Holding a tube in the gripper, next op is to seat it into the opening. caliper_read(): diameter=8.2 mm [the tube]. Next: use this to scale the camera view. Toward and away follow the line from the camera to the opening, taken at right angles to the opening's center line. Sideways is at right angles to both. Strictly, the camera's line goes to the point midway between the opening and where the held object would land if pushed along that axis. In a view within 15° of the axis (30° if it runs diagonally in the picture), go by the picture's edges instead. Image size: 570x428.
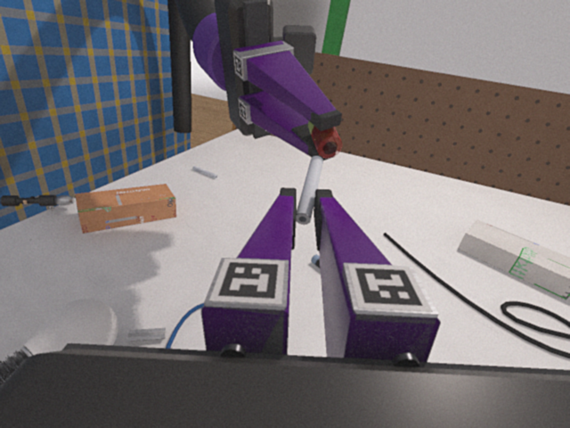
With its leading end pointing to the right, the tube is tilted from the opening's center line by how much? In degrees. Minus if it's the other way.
17
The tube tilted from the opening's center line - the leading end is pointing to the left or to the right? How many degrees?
17 deg right
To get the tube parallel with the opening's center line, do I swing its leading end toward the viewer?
yes
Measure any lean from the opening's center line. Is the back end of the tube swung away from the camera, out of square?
No
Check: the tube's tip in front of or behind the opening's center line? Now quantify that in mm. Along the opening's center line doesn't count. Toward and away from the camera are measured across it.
0.7 mm behind
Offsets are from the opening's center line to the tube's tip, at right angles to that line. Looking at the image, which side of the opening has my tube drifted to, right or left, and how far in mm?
Left, 10.7 mm
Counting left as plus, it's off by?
10.7 mm
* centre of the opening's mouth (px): (330, 148)
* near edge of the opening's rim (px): (327, 142)
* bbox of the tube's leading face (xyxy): [310, 155, 323, 167]
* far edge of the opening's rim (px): (332, 153)
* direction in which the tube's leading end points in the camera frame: [0.21, -0.66, 0.72]
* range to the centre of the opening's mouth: 19.7 cm
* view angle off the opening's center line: 39 deg
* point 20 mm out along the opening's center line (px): (338, 167)
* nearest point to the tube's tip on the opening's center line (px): (332, 154)
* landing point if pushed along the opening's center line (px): (314, 155)
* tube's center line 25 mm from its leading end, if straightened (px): (326, 188)
